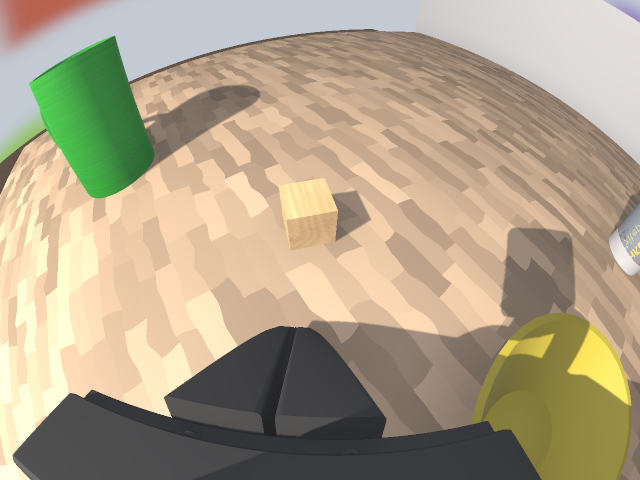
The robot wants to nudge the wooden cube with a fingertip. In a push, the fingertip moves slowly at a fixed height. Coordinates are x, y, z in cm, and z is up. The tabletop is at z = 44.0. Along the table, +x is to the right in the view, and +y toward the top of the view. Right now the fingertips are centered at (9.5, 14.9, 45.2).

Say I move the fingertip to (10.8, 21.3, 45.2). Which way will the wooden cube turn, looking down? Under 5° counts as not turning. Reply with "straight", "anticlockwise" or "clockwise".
anticlockwise
